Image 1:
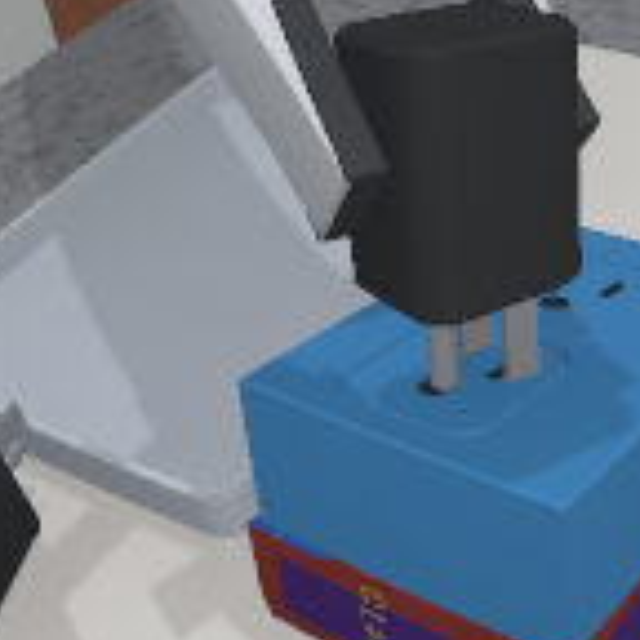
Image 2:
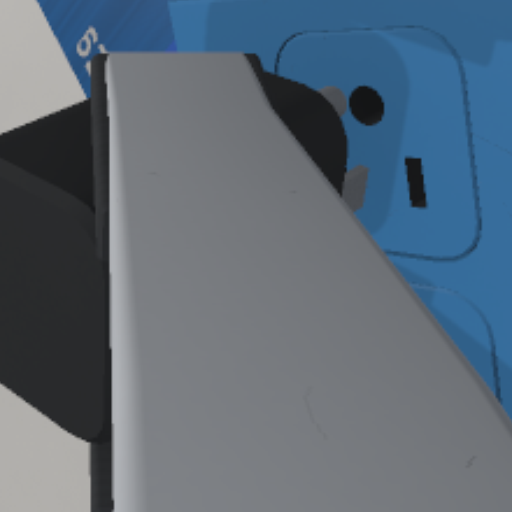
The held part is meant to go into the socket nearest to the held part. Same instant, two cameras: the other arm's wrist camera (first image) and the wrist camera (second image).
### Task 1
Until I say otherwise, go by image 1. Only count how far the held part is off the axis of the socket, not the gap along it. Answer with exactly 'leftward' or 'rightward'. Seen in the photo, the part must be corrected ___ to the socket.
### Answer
leftward

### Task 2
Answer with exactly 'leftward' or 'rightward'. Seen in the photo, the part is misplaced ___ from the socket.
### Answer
rightward

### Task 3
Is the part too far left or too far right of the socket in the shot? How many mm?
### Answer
Right, 3 mm

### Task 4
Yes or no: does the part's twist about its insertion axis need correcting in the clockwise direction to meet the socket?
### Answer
No

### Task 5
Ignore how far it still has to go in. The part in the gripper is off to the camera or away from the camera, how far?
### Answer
To the camera, 5 mm.

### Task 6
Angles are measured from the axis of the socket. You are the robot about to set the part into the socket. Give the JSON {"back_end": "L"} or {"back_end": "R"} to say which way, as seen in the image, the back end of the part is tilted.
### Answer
{"back_end": "L"}
